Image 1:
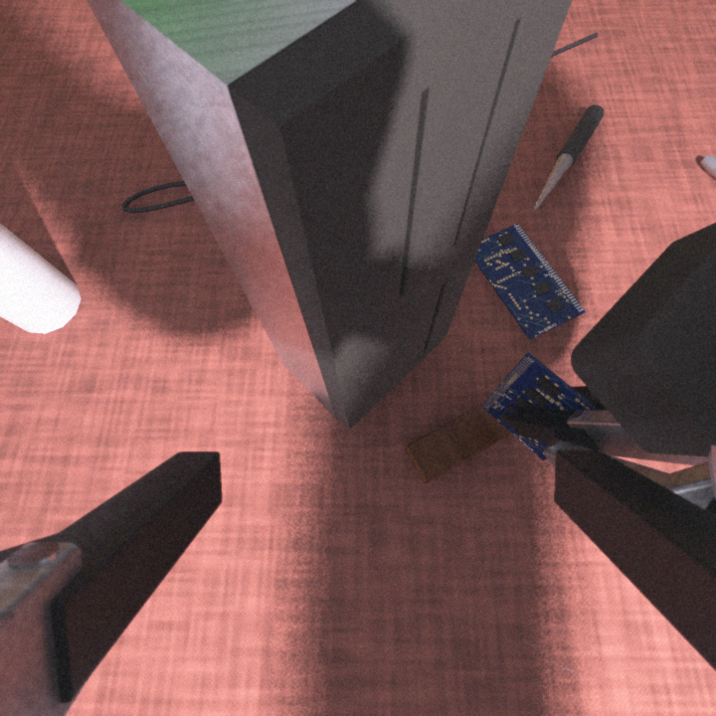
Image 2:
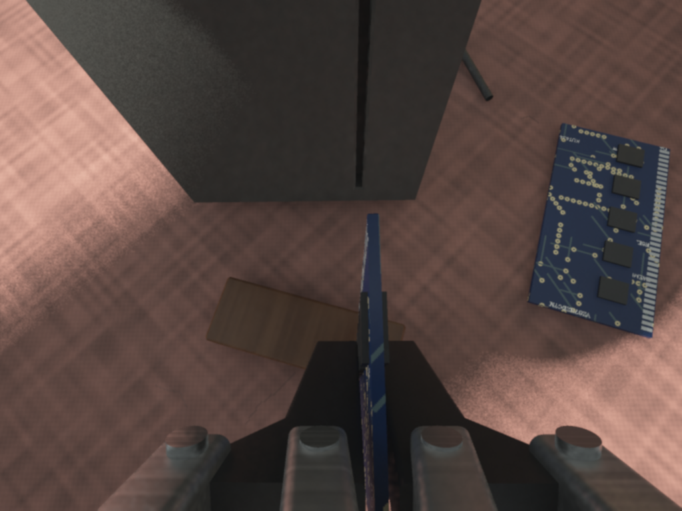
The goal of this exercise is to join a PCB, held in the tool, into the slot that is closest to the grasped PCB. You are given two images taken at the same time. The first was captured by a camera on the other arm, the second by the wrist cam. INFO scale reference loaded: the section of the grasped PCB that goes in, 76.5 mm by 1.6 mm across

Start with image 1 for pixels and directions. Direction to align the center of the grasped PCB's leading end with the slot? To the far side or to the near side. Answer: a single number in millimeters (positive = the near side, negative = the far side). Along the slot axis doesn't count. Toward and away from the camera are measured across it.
+0.3

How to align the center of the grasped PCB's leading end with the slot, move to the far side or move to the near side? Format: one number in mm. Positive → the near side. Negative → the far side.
+0.3

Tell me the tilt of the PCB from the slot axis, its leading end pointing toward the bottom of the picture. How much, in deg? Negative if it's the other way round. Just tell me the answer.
0
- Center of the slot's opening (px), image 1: [432, 324]
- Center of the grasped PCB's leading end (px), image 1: [500, 383]
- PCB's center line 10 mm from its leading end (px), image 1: [517, 398]
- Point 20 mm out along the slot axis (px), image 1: [463, 351]
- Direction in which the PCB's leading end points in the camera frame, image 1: [-0.70, -0.66, 0.28]
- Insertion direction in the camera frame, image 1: [-0.70, -0.66, 0.28]
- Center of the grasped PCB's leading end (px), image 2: [364, 282]
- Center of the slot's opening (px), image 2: [361, 118]
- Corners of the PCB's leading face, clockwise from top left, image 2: [366, 217], [378, 217], [363, 312], [358, 312]
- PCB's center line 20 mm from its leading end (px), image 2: [366, 376]
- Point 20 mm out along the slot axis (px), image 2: [362, 189]
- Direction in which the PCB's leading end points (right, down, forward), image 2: [0.00, -0.95, 0.31]
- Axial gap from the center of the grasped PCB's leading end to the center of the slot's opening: 42.9 mm
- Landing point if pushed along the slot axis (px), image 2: [361, 119]
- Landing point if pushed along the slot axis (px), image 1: [432, 324]
